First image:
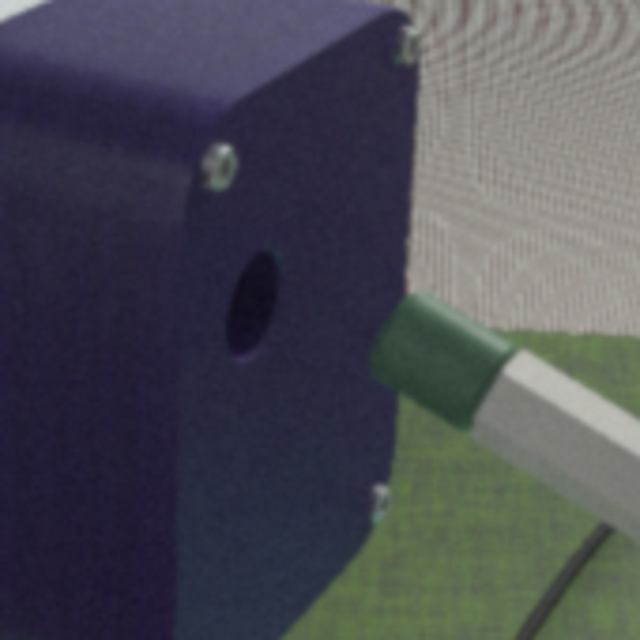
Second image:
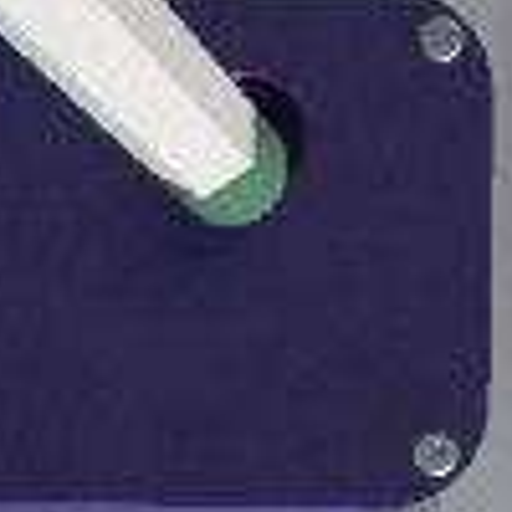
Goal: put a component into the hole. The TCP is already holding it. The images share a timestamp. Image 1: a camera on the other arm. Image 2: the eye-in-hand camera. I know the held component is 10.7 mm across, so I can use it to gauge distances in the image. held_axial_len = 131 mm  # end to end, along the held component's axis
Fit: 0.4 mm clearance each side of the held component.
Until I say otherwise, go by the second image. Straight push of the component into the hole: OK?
Not yet. Swing the component's back end 18° to the right, pivoting on its leading end. Shift the component 3 mm to the right and 7 mm toward the top of the picture. Then push it straight in.
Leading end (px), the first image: (392, 329)
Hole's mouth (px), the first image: (256, 305)
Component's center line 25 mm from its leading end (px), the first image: (593, 453)
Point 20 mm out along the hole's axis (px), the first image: (432, 352)
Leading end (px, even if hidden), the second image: (235, 173)
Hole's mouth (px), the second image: (249, 132)
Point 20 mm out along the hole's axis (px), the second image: (271, 82)
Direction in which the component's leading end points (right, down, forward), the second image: [0.31, 0.03, 0.95]
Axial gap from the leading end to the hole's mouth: 12 mm
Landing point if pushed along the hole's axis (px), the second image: (223, 199)
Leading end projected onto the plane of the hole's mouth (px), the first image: (287, 301)
